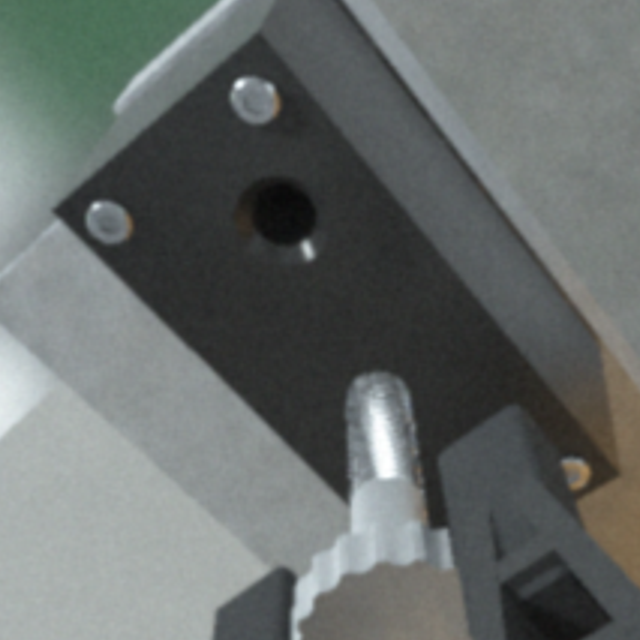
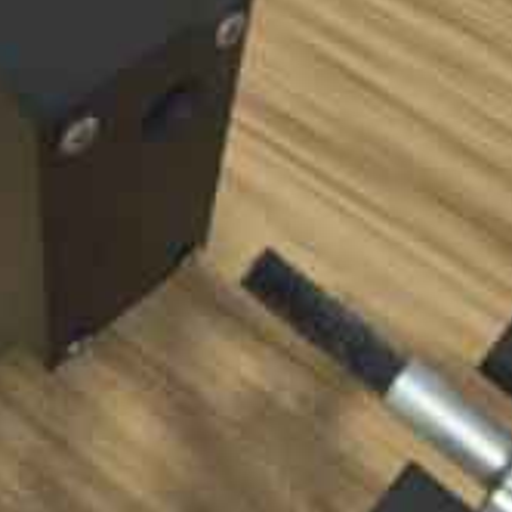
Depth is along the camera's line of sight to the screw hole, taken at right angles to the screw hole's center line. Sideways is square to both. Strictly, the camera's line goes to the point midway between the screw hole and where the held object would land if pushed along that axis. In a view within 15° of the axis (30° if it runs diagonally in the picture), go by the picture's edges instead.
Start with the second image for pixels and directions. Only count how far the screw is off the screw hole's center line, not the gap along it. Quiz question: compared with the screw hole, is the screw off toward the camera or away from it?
Away from it

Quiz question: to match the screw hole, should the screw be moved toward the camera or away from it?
Toward it

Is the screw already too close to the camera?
No

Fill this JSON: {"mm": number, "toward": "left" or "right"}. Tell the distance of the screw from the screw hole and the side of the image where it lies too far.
{"mm": 6.9, "toward": "left"}

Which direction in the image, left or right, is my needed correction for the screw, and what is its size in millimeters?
Right, 6.9 mm

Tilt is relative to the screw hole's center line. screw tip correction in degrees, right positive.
7

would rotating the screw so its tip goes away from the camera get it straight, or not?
yes
